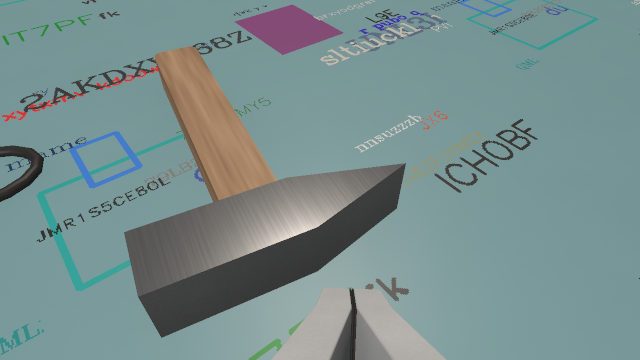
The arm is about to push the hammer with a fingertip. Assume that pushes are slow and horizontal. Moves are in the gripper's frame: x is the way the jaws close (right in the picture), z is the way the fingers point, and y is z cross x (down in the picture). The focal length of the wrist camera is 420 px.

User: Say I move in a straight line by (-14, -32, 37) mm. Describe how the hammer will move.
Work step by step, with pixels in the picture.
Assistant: The push goes from (350, 314) to (318, 211).
In the picture, it goes mostly up.
The center of mass is at (254, 228). Projected to the push's height, it's at (256, 238).
The push's line passes right of the center of mass.
Pushing up, right of the center of mass, turns it counterclockwise.
Answer: It slides, and turns counterclockwise by about 35° (seen from above).

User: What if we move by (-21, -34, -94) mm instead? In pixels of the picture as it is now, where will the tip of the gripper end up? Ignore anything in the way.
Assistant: (240, 323)

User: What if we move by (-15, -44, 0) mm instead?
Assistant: (312, 191)

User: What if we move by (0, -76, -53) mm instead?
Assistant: (375, 76)
